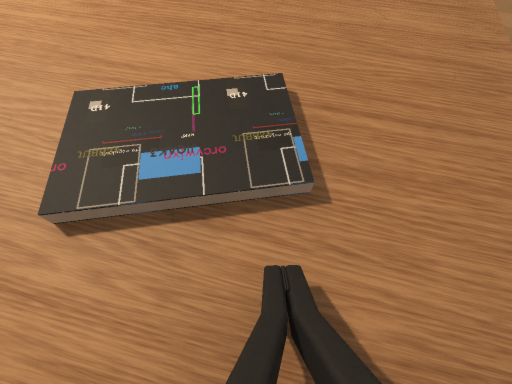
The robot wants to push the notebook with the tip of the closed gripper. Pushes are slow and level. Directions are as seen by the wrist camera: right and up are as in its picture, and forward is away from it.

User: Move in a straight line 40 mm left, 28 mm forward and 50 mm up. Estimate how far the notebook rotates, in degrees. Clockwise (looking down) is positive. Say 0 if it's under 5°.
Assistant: 0

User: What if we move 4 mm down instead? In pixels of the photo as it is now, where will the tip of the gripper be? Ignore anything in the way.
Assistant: (282, 288)

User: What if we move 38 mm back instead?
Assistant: (296, 325)

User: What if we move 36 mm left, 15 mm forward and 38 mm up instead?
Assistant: (204, 189)
